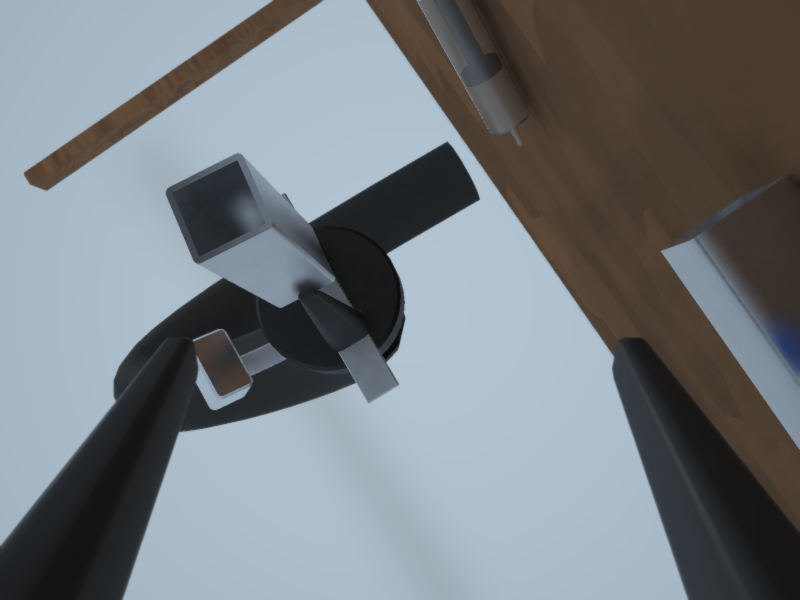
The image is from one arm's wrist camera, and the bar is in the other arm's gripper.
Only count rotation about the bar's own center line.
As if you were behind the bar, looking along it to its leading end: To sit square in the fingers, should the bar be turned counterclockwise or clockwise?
Clockwise
